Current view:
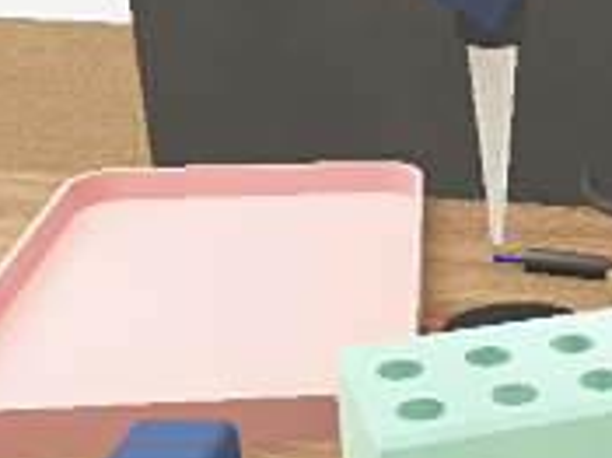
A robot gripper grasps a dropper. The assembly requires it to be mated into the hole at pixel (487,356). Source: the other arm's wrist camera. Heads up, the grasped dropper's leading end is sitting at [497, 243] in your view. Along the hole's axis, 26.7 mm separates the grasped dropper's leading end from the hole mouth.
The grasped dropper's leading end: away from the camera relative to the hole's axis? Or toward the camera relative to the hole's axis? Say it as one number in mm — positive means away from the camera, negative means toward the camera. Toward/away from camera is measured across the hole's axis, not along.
-6.3

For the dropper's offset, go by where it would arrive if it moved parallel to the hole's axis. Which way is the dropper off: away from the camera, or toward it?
toward

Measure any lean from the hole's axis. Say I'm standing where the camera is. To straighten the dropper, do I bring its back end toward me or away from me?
Away
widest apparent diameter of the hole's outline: 47 px
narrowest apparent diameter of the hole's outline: 20 px
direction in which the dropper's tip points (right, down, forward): [-0.02, 0.88, 0.48]
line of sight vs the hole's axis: 65 degrees
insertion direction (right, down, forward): [-0.01, 0.91, 0.42]
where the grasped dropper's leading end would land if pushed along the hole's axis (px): [501, 369]
